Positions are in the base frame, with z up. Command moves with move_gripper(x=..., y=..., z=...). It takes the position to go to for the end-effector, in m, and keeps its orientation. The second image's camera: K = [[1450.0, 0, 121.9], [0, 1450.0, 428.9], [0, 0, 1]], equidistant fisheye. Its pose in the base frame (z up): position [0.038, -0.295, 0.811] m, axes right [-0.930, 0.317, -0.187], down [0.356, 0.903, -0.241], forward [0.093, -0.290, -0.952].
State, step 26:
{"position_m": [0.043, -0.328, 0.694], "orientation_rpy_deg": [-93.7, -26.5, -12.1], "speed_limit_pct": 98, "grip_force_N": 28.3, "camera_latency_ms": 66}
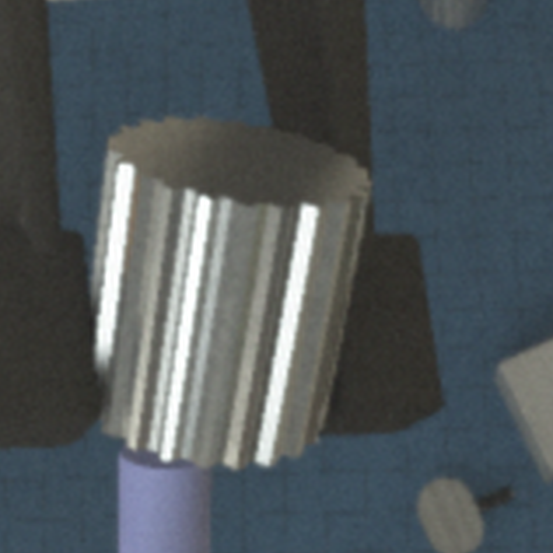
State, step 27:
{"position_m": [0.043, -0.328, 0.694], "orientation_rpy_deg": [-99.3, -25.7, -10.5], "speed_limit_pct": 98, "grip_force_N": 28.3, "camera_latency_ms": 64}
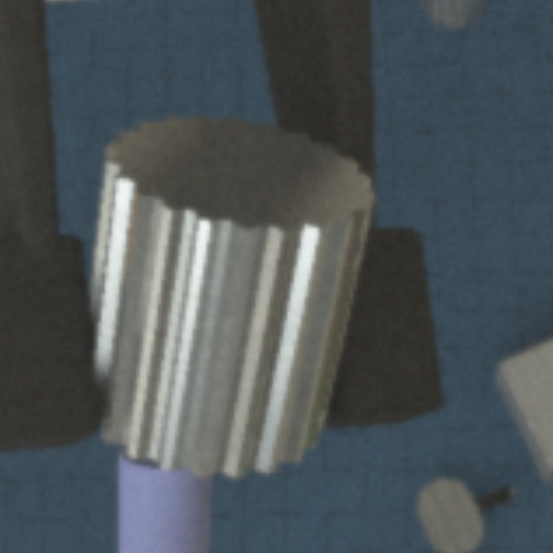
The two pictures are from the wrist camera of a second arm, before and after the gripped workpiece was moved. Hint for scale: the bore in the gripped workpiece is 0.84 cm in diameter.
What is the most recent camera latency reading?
64 ms
